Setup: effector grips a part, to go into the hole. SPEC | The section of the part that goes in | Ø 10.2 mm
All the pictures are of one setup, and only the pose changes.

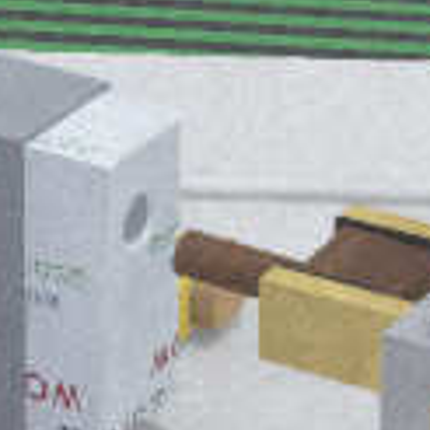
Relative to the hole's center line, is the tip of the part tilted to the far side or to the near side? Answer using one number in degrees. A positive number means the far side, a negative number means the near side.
-4
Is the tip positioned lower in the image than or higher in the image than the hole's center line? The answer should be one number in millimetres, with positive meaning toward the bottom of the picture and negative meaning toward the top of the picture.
3.4
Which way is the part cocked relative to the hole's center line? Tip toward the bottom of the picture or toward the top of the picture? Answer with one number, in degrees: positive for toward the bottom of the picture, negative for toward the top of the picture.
-1
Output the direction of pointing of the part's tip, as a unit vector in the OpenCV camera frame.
[-0.92, -0.23, 0.31]

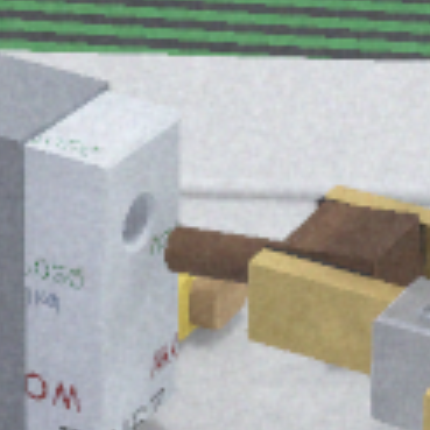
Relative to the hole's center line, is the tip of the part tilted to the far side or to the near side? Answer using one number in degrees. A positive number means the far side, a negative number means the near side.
2
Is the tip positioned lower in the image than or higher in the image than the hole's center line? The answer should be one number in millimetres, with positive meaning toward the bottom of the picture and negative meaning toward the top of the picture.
3.3
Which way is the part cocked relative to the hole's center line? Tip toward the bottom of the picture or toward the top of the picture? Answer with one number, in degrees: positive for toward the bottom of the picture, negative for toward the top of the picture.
6
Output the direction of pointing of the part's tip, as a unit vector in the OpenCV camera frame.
[-0.92, -0.09, 0.39]

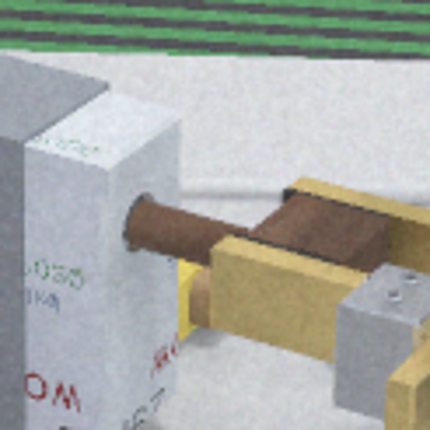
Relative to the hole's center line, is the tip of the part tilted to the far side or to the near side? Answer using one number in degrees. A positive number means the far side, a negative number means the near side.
0
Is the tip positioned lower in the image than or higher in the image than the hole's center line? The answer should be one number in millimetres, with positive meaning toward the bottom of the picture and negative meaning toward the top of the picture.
0.2
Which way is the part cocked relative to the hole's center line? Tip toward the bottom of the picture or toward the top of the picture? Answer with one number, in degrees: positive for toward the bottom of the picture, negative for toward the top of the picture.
0
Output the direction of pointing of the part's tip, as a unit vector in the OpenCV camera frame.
[-0.91, -0.20, 0.37]

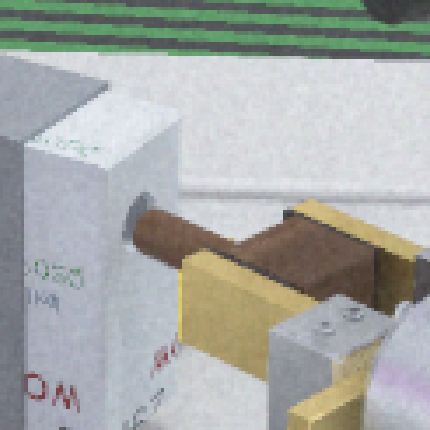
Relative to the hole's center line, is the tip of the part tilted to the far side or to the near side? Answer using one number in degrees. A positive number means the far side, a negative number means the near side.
13
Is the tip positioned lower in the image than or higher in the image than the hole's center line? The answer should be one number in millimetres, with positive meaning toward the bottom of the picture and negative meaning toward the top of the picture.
1.0
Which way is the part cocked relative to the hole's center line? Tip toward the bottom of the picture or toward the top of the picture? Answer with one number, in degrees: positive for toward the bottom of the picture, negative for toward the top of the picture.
-7
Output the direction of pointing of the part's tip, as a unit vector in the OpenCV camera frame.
[-0.78, -0.26, 0.58]

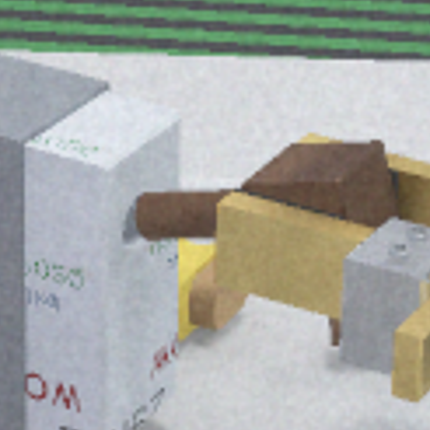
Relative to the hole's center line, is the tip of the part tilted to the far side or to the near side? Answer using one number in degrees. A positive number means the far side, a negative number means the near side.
7
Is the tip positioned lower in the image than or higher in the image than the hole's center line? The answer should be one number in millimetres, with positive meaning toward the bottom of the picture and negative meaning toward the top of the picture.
-1.7
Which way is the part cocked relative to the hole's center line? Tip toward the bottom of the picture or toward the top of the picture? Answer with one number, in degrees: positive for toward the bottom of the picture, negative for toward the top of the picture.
14
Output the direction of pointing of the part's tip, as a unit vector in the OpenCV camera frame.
[-0.90, 0.07, 0.43]

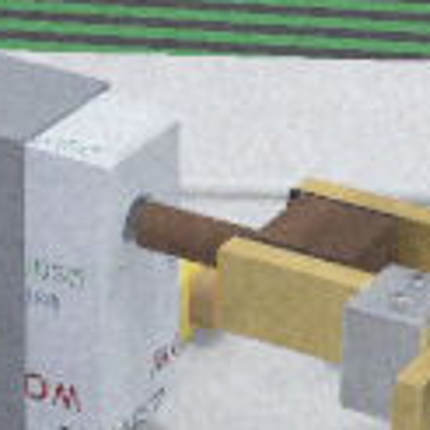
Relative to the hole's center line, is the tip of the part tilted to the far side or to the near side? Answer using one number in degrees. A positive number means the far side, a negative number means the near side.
0
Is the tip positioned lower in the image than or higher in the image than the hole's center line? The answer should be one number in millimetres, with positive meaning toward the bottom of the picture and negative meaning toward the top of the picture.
0.0
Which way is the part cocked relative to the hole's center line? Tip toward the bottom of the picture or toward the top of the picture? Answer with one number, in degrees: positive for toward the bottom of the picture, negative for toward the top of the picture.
0
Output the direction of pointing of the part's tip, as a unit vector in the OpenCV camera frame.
[-0.91, -0.20, 0.37]

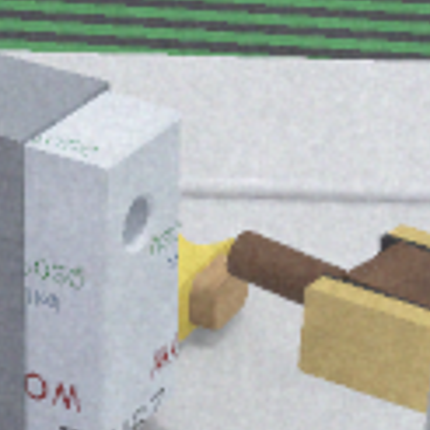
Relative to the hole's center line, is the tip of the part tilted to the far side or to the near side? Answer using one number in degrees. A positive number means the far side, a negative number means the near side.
4
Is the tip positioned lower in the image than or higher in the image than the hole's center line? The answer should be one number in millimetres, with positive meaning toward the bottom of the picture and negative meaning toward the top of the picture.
0.5
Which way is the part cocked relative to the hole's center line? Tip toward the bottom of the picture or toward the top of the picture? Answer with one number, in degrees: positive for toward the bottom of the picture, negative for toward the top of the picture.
-6
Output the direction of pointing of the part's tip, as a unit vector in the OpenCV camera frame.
[-0.85, -0.28, 0.45]

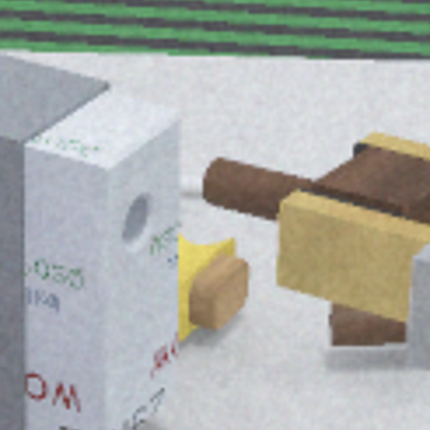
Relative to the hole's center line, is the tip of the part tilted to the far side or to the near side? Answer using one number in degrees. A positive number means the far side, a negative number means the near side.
7
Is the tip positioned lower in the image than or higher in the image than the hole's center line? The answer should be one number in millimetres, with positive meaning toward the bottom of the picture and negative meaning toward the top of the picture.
-12.5
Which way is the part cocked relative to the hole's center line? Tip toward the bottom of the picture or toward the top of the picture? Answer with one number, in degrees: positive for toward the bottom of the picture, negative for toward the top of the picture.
1
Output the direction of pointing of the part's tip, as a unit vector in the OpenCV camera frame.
[-0.86, -0.16, 0.48]
